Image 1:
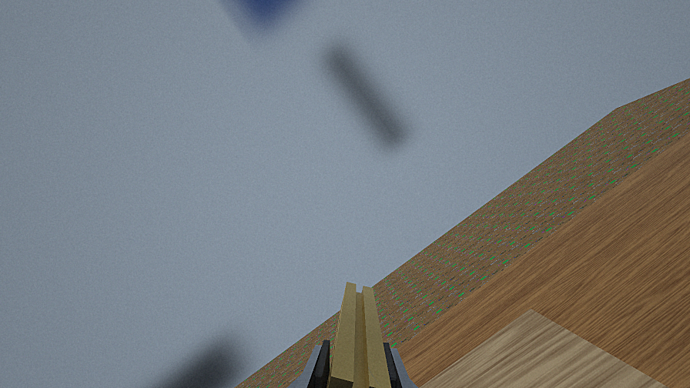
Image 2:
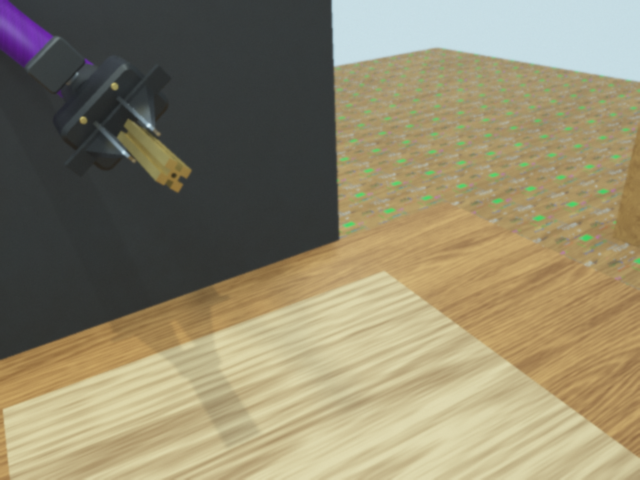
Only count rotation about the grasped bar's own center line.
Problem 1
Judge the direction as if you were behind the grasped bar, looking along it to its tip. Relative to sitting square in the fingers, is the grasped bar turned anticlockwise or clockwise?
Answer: clockwise
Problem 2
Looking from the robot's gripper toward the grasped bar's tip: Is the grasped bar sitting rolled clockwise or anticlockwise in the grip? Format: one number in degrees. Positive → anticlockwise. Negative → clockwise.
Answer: -12
